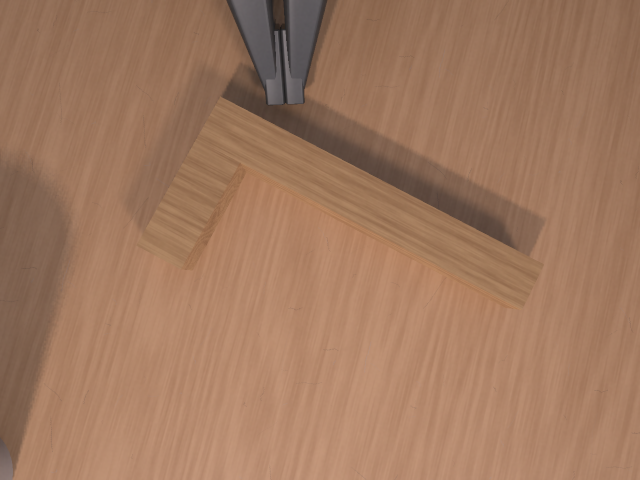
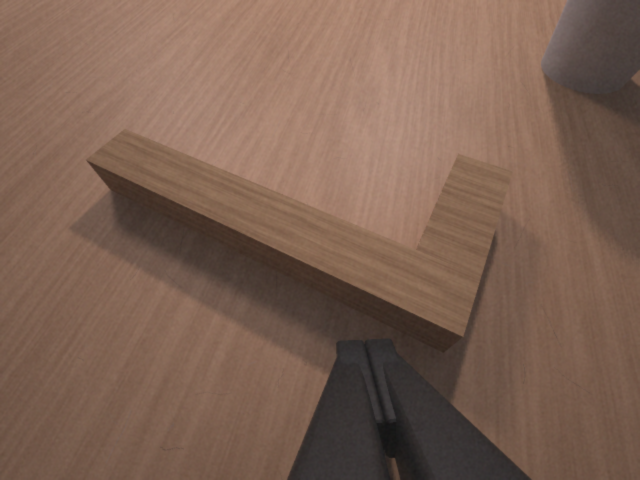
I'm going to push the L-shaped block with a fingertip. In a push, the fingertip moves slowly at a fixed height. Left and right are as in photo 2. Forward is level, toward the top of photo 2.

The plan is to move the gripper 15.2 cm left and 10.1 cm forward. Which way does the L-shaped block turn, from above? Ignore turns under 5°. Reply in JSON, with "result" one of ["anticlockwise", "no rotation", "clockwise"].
{"result": "no rotation"}

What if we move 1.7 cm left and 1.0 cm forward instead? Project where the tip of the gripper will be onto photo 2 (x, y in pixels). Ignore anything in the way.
(313, 325)
